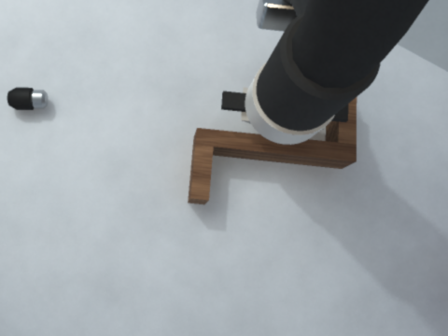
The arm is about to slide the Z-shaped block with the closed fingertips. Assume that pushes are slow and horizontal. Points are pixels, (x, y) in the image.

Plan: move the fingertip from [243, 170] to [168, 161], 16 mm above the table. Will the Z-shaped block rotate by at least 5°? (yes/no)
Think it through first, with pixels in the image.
In the image, it goes mostly left.
The center of mass is at [271, 148].
The push's line passes below the center of mass.
Pushing left, below the center of mass, turns it clockwise.
Answer: yes
